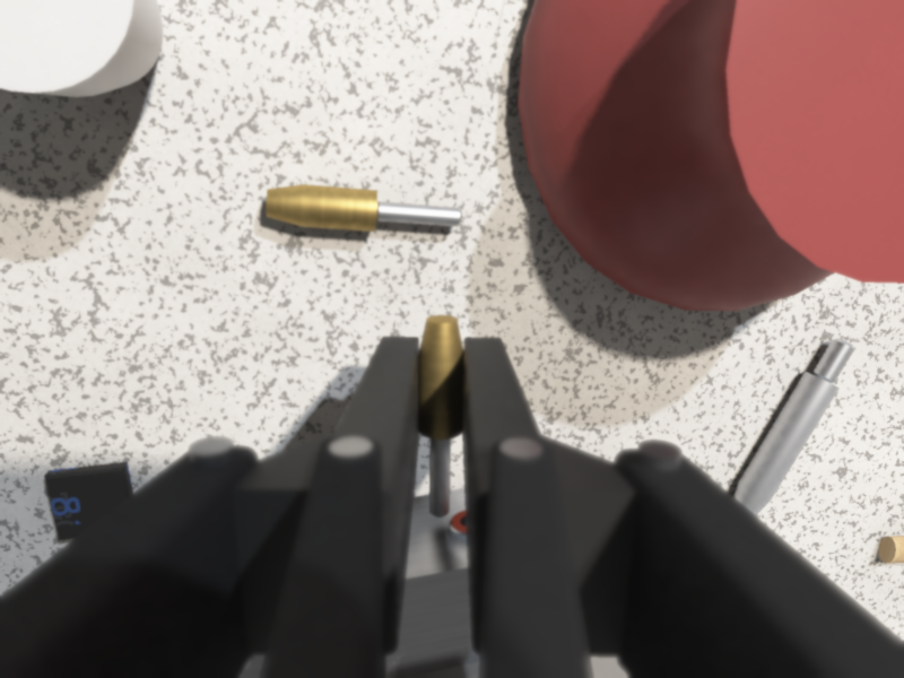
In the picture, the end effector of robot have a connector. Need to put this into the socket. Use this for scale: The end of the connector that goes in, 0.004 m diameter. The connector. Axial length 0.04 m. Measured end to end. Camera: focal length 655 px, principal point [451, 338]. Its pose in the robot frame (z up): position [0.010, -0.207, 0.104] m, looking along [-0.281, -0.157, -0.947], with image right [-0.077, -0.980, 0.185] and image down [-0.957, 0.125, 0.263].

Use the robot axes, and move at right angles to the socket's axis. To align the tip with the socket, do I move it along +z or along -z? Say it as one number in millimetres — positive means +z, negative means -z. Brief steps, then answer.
Move right ≈ 6.2 mm, along [0.00, -0.99, 0.14]
Move to the far side ≈ -3.2 mm, along [0.00, -0.14, -0.99]
z: 6.2 × 0.14 + -3.2 × -0.99 = 4.0 mm
So: 4.0
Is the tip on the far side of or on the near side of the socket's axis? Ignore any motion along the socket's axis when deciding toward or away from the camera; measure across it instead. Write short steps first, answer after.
Tip at [439, 513], socket at [472, 520]
Gap along the axis ≈ 0.3 mm
Pushed straight in, it lands at [439, 514]
Its miss has a component of 9.1 px to the far side
Scale that way ≈ 2.8 px/mm
Offset = 9.1 / 2.8 = 3.2 mm
So: far side
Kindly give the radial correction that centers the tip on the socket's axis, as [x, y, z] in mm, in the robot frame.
[0.0, -5.6, 4.1]
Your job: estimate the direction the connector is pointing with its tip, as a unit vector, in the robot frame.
[-1.00, 0.09, -0.04]
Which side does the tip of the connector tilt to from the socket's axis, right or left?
left
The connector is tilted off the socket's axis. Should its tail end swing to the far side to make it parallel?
yes
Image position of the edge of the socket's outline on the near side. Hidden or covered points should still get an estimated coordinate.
[472, 527]
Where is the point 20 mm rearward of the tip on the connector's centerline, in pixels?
[440, 419]
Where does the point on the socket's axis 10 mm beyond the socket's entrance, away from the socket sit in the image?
[468, 473]
